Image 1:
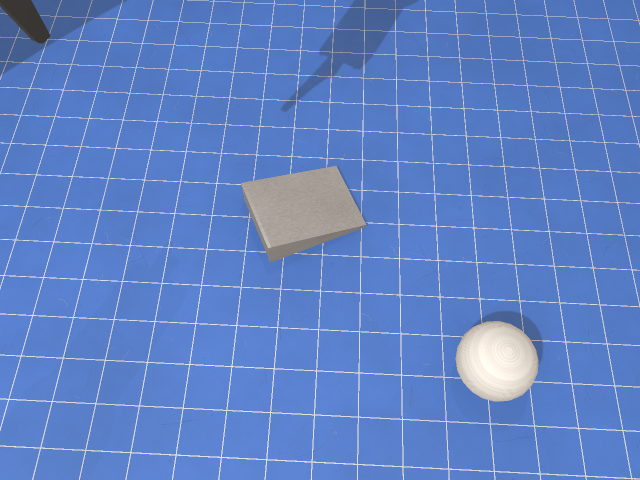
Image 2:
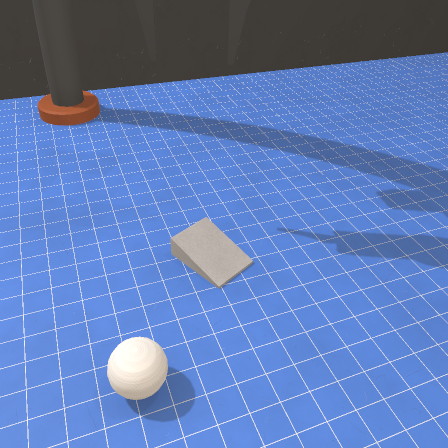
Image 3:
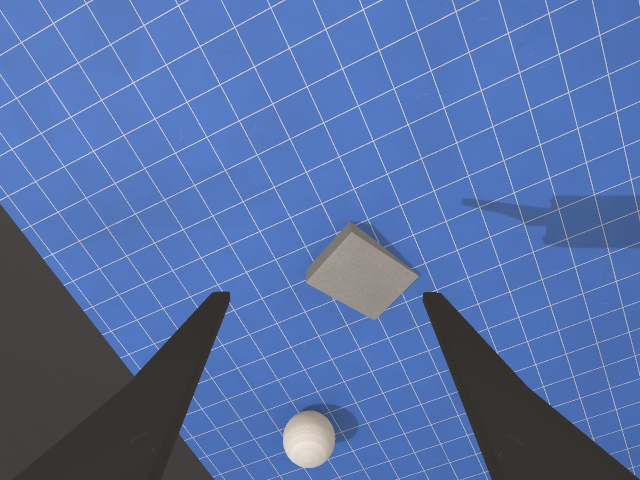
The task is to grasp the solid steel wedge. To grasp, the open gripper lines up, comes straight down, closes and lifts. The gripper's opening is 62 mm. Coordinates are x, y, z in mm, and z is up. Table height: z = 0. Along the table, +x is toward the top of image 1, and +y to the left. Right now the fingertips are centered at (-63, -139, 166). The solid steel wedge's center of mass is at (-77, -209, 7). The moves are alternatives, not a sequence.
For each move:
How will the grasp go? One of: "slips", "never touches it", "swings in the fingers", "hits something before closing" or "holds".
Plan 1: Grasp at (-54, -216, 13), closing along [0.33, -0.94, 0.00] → hits something before closing
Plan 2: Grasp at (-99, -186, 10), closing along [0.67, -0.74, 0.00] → hits something before closing
